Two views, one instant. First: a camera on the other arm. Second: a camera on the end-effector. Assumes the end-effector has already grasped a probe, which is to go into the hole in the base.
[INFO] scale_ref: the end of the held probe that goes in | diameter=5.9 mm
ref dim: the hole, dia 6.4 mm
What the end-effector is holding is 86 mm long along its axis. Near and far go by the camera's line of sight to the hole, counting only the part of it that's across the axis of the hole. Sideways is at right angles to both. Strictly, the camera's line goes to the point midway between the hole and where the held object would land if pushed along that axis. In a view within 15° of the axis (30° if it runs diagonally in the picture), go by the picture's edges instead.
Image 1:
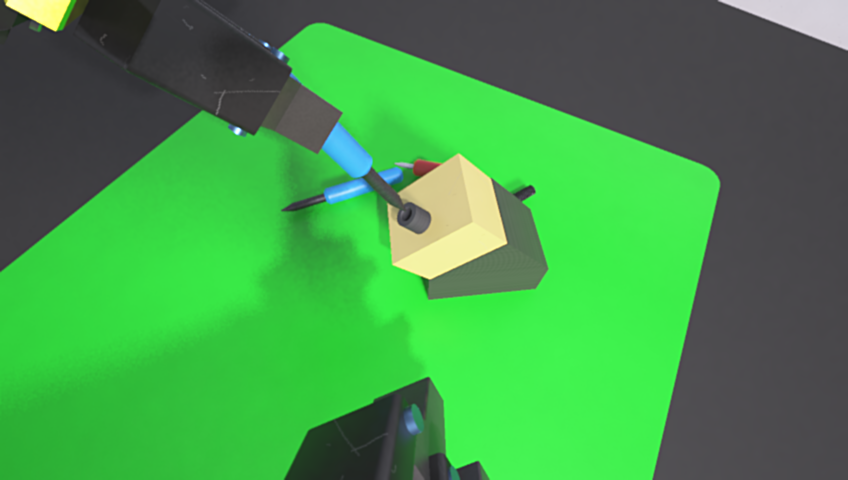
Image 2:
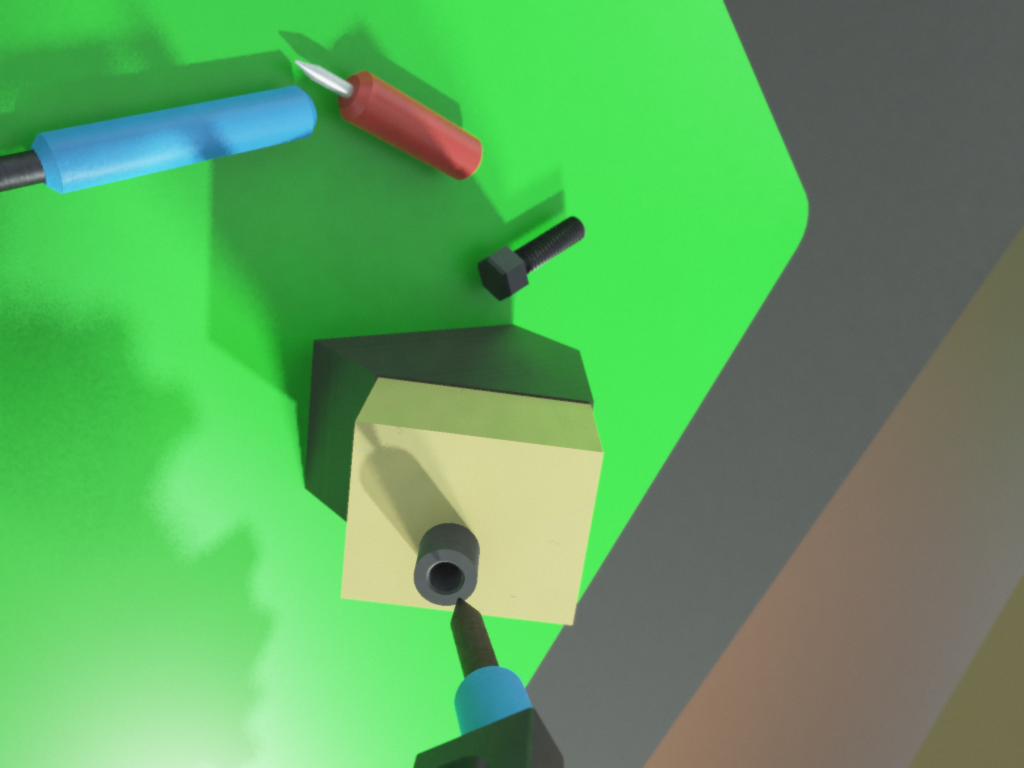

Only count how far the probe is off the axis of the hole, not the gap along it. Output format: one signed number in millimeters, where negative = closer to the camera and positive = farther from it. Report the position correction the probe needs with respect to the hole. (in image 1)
3.4
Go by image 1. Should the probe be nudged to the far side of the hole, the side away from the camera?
Yes
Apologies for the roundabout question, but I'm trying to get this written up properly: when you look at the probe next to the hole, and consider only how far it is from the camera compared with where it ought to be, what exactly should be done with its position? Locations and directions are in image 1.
Move it farther from the camera
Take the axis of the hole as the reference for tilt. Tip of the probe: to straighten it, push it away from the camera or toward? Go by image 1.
Toward
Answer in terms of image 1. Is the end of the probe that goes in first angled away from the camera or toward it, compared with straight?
away
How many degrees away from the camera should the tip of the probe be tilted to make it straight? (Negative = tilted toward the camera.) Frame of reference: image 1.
-3°
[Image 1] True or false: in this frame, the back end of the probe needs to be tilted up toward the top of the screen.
False
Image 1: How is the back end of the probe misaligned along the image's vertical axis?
Tilted up
